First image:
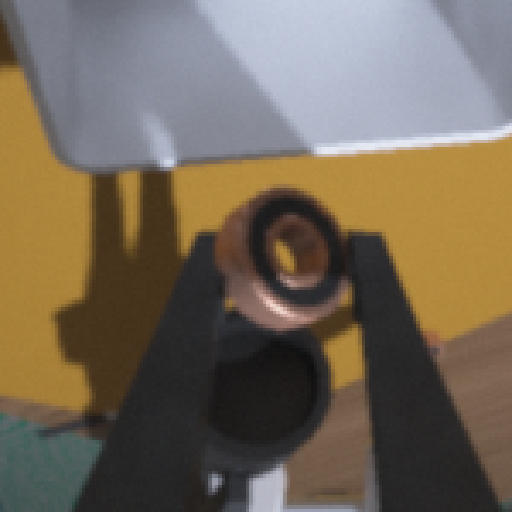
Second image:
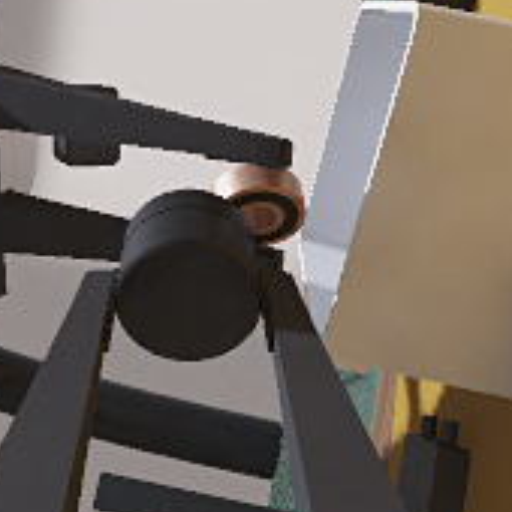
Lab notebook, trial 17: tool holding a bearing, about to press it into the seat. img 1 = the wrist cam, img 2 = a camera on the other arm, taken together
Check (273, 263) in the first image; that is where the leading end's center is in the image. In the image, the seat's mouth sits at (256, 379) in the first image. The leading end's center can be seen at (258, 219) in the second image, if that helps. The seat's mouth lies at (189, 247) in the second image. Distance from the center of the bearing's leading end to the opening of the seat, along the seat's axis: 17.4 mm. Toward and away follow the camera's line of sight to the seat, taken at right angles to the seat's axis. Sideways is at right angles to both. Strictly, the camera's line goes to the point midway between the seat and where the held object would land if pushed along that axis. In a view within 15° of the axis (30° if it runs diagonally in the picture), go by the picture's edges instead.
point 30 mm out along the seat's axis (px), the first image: (282, 333)
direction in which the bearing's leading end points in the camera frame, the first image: [-0.59, 0.32, 0.74]
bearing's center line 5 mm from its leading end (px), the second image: (256, 205)
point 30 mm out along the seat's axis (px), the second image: (189, 198)
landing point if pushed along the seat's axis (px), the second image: (263, 249)
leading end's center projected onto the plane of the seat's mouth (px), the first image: (259, 294)
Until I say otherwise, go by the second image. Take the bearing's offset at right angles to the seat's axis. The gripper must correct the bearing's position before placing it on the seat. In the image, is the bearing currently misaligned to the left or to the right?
To the right
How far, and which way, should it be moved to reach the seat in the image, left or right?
19.6 mm left
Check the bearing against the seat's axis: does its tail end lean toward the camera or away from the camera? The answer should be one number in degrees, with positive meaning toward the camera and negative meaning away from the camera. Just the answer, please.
24
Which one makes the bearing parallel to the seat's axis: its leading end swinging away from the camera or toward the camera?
toward
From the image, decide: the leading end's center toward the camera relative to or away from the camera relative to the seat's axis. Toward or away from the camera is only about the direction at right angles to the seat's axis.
away
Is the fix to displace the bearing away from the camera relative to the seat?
No
